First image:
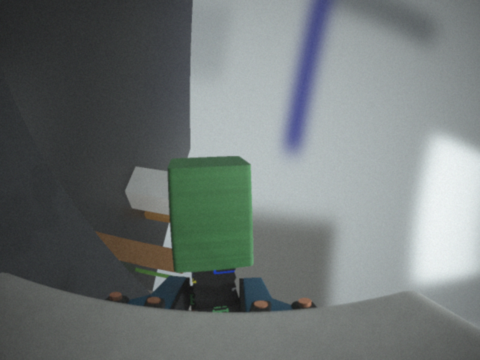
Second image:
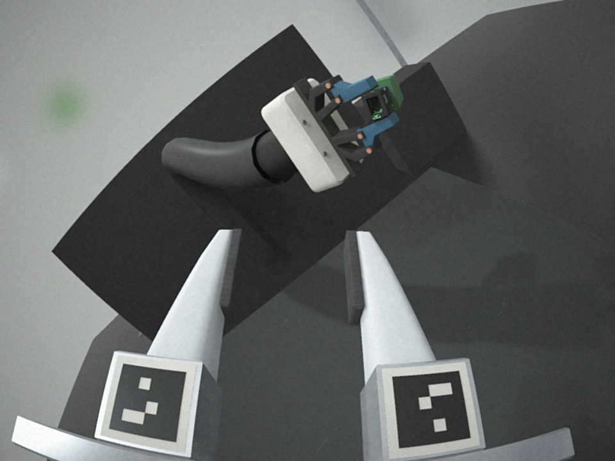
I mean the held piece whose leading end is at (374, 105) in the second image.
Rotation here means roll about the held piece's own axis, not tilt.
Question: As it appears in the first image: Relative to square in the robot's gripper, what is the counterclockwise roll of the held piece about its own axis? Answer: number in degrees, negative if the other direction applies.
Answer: 11

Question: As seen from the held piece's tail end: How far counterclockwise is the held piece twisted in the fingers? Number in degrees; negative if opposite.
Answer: 11

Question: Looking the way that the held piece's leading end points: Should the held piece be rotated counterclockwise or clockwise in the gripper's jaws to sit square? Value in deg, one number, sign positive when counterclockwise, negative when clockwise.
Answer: -11

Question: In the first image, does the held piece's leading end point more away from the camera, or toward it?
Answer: Away

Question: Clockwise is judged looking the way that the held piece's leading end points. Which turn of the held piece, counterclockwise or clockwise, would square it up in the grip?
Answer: Clockwise
